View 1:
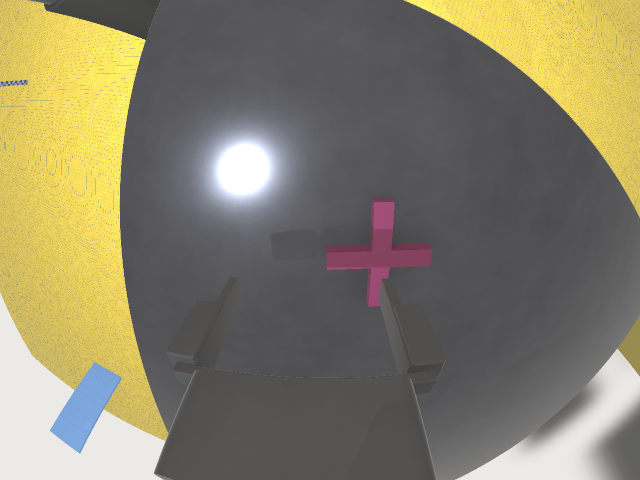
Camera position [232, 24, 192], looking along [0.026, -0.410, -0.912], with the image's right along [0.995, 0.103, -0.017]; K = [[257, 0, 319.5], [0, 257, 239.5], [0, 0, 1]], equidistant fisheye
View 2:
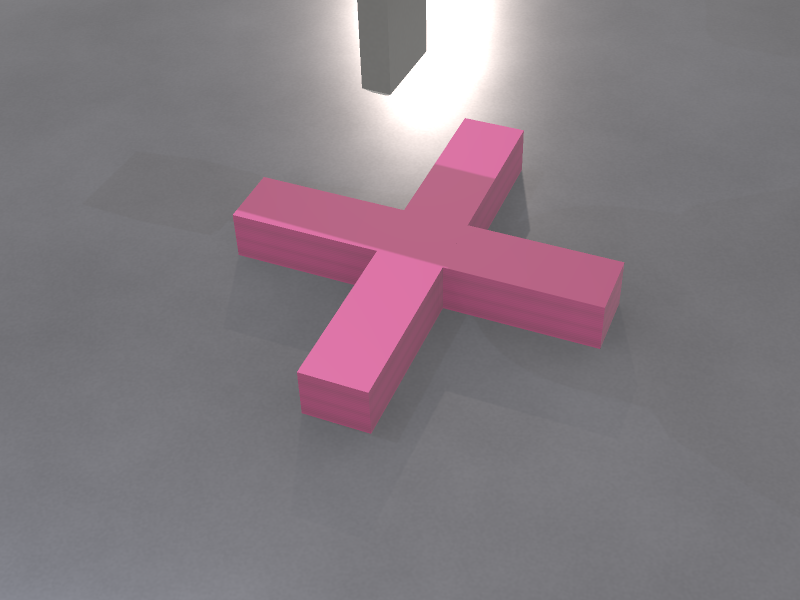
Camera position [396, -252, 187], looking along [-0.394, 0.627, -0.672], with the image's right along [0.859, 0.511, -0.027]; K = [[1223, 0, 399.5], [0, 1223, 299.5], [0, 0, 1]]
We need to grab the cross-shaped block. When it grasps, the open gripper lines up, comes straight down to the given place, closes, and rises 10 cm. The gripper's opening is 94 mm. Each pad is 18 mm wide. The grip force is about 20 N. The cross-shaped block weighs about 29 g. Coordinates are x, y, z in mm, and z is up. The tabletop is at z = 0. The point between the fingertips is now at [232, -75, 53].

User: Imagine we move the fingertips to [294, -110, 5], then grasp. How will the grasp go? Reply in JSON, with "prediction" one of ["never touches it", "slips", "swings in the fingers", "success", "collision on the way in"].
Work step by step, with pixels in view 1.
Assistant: Open fingertips: [325, 296] and [424, 293]
Their height above the table: 5 mm
Way in: clear.
The fingers overlap it by 7 mm from their tips.
Width at the pads: 15 mm
Once gripped, the pads press on it head-on.
Weight: about 29 g
Center of mass: [379, 256], 42 mm horizontally from the middle of where it's gripped
The pads can hold that.
Answer: {"prediction": "success"}

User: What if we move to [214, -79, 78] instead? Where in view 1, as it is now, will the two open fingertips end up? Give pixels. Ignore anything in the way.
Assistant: [204, 310] and [356, 315]

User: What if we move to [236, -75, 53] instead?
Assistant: [246, 287] and [385, 288]

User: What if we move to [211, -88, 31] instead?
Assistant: [223, 281] and [343, 284]
